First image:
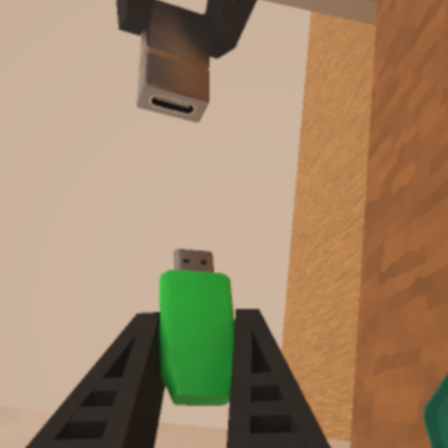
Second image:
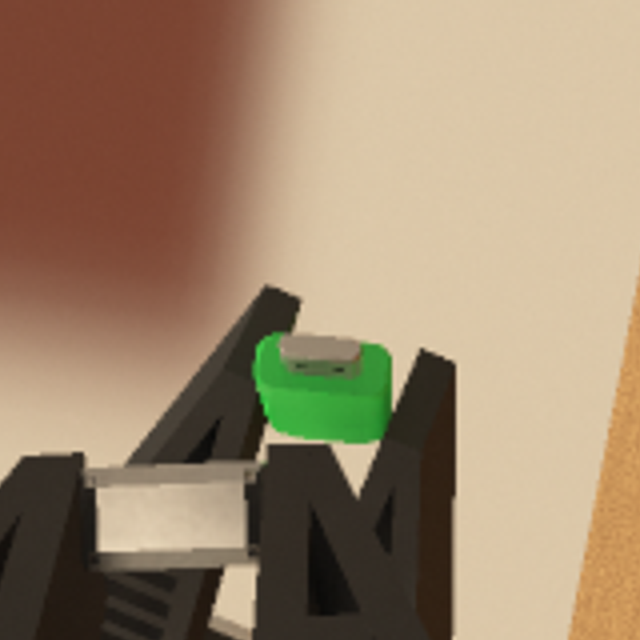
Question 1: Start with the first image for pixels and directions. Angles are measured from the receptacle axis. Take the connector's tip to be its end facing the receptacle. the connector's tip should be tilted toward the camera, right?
yes
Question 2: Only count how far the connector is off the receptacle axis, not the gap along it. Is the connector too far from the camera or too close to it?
Too far from the camera, by 16.8 mm.
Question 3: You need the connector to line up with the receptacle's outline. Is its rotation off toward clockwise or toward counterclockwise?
It's off toward counterclockwise.
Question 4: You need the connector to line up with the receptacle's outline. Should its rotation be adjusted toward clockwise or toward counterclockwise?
It should be adjusted toward clockwise.
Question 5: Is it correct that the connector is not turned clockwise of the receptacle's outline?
Yes
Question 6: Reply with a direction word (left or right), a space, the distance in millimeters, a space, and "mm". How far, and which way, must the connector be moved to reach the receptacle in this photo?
left 4.9 mm
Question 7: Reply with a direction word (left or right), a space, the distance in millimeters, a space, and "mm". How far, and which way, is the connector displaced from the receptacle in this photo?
right 4.9 mm
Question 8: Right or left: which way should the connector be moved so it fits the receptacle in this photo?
left
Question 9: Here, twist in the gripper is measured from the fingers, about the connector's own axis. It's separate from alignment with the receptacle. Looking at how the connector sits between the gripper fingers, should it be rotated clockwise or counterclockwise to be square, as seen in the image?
Counterclockwise
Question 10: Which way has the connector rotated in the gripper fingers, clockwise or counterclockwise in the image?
Clockwise
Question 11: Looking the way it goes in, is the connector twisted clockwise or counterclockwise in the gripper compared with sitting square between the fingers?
It's twisted clockwise in the gripper.
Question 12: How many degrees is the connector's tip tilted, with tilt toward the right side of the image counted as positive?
-3.0°
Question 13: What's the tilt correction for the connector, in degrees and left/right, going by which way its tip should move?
3.0° right
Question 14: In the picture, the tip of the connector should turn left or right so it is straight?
right
